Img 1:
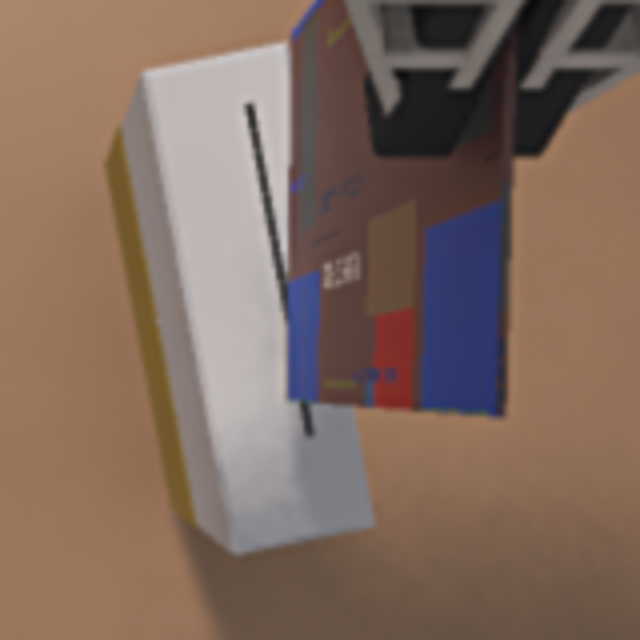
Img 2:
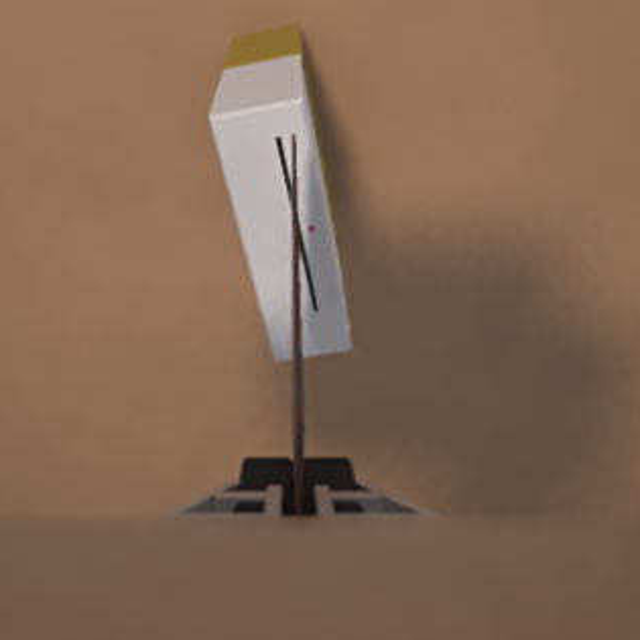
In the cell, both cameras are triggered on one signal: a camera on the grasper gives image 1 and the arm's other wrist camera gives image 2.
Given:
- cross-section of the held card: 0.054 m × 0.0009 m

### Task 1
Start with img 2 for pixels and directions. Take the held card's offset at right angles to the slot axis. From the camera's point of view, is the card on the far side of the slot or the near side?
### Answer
The near side
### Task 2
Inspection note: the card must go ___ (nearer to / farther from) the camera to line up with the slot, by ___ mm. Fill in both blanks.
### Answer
Farther from, 6.4 mm
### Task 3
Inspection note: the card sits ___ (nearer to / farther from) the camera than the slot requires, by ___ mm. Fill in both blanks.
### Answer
Nearer to, 6.4 mm
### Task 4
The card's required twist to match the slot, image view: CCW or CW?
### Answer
CCW
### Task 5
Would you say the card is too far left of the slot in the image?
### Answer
Yes
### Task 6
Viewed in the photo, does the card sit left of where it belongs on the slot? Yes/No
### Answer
Yes
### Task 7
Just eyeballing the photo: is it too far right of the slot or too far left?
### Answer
It's too far left.
